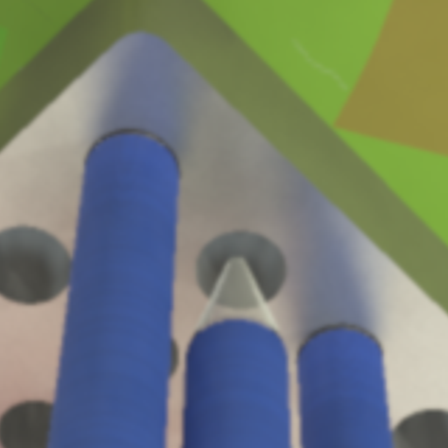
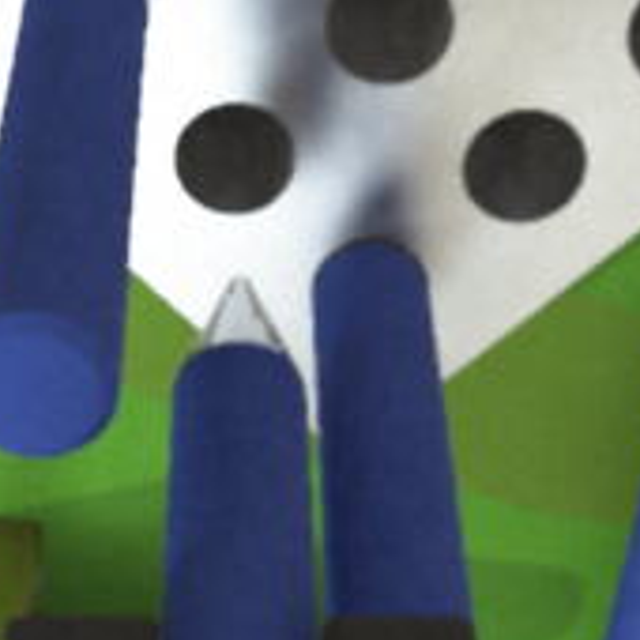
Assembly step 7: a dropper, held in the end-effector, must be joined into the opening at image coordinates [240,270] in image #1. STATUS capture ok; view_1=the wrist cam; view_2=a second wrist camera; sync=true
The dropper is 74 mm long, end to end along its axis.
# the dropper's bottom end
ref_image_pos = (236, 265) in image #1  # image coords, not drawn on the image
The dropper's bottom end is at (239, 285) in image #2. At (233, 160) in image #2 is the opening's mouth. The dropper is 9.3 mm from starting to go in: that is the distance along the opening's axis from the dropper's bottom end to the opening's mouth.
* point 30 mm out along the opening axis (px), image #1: (241, 433)
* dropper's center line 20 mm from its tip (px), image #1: (236, 375)
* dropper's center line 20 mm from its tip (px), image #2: (239, 415)
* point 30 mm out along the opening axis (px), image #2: (232, 342)
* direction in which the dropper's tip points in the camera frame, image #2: [0.00, -0.64, 0.77]
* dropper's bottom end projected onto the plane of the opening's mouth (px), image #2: (239, 232)
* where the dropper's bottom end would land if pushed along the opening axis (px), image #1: (236, 219)
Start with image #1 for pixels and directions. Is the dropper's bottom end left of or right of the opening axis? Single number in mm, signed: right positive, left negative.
0
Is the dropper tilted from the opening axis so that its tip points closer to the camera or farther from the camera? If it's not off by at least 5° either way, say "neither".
neither
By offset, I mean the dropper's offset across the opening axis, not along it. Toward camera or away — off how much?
7 mm toward the camera.
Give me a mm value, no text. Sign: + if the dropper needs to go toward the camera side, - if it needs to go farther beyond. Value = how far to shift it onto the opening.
-7
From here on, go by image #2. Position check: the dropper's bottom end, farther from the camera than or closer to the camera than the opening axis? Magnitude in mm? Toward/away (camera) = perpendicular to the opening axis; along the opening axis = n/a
7 mm farther
